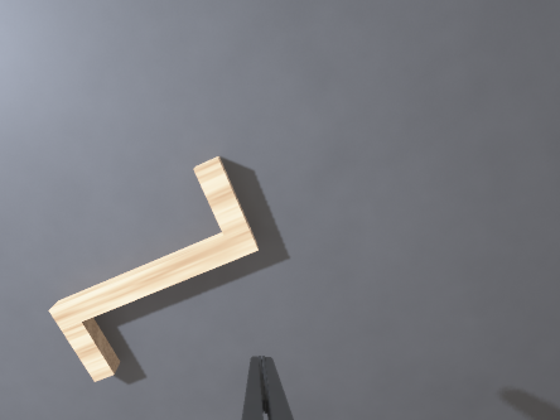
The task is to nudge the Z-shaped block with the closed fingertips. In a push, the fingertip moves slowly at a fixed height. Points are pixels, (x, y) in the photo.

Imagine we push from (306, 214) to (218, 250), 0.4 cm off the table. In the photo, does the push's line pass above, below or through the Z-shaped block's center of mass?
Through it

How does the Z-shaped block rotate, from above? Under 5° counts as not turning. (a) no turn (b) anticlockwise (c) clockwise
a
